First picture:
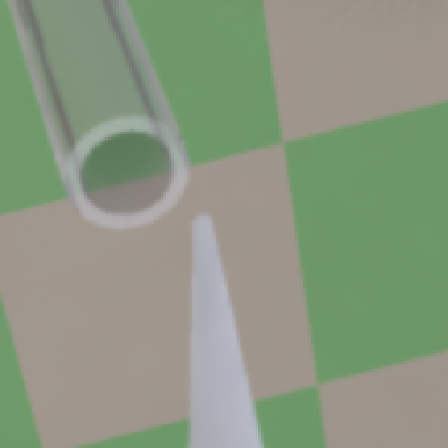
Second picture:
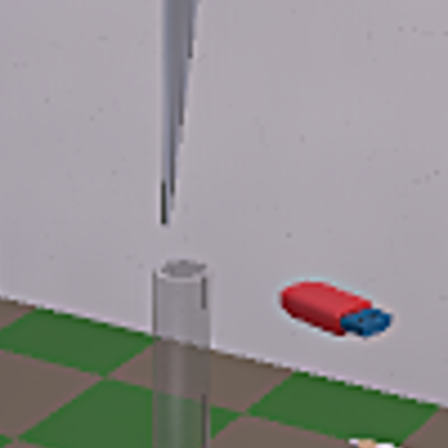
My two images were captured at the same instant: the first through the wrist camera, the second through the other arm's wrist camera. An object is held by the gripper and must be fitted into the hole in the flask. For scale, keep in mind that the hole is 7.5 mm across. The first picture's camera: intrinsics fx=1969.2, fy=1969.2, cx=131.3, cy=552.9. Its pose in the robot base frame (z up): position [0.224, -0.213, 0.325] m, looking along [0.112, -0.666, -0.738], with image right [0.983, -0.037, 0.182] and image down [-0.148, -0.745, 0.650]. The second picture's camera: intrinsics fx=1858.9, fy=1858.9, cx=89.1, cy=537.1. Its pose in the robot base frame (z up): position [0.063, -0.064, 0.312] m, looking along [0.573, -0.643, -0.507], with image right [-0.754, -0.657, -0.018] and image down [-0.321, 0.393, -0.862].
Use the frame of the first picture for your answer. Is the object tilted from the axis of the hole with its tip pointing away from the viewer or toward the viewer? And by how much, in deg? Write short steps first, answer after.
If it were straight, the object would be seen about 34° from end-on
It's seen about 26° from end-on
Its back end leans 34 - 26 = 8° toward the viewer, so its tip points away from the viewer
Answer: 8 degrees away
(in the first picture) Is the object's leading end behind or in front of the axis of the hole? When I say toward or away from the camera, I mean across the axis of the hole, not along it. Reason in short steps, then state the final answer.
The first picture: tip at [202, 222], hole at [127, 173]
The second picture: tip at [165, 224], hole at [183, 269]
Let g be the gap along the axis, d the offset away from the first picture's camera, and s the offset to the right in the first picture
s ≈ 4.2 mm
In the first picture it looks 5.4 mm out along the axis: 0.53 g + 0.85 d - 0.02 s = 5.4
In the second picture it looks 7.5 mm out along the axis: 0.93 g + 0.35 d + 0.14 s = 7.5
Solving: g = 6.5 mm, d = 2.4 mm
Answer: Behind
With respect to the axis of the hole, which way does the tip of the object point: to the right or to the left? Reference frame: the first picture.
Right
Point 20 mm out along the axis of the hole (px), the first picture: [177, 316]
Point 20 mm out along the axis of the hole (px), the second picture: [183, 154]
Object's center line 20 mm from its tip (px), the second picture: [173, 117]
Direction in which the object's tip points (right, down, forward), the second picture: [-0.03, 0.75, 0.66]
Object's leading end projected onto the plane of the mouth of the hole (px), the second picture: [165, 260]
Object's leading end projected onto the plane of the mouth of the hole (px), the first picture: [185, 179]
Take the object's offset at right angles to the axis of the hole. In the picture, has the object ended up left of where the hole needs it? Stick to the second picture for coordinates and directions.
Yes
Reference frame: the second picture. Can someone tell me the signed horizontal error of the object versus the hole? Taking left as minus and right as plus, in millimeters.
-2.9 mm
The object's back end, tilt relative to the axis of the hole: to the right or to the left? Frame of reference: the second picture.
Right
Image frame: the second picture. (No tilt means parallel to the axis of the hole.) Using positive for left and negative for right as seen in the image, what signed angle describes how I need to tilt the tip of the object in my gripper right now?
-3°
